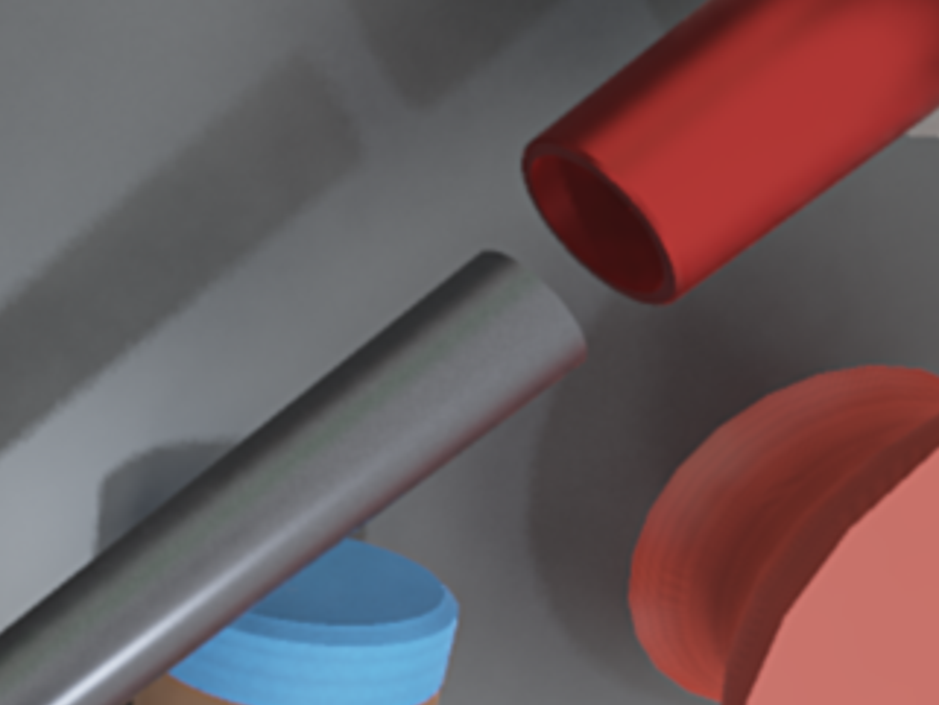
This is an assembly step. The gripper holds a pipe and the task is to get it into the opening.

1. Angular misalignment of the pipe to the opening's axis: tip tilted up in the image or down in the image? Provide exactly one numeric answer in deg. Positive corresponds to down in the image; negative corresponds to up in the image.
-0.7

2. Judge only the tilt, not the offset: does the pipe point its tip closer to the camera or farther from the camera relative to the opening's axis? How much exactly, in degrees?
Farther, 1.4°

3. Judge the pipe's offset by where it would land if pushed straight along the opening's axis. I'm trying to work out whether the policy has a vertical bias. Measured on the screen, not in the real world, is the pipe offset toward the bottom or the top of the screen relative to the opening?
Bottom
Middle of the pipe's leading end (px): x=529, y=307
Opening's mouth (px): x=595, y=225
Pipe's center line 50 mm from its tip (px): x=154, y=595
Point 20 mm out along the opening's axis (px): x=427, y=352
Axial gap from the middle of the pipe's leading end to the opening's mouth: 9.2 mm
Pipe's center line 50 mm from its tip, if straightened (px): x=151, y=591
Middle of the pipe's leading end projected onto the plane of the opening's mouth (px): x=608, y=248
